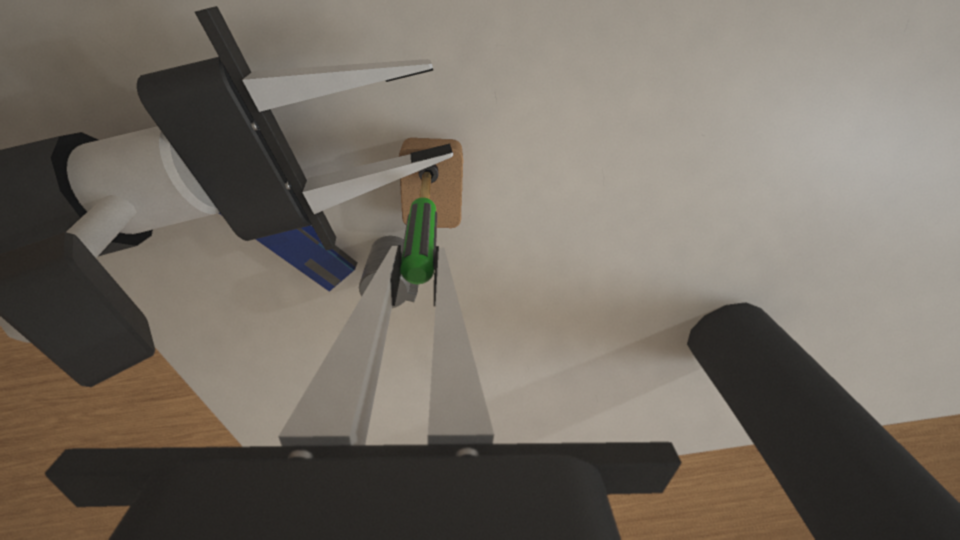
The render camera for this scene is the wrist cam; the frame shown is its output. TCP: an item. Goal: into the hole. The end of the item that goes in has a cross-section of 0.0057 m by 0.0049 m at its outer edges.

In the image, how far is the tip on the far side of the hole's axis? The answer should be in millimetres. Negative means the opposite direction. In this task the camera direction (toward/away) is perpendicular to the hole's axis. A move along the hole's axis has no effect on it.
0.9

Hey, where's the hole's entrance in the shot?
[428, 174]

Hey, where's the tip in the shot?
[426, 175]

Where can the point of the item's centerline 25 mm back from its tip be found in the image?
[425, 191]

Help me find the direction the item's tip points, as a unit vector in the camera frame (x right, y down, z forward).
[-0.08, -0.56, 0.82]

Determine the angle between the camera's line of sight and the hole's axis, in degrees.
20

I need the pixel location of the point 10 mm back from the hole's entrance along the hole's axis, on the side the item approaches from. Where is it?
[427, 180]

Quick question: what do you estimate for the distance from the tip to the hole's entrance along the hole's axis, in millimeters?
0.2

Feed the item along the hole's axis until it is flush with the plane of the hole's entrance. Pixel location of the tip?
[426, 175]

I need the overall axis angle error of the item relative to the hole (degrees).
1
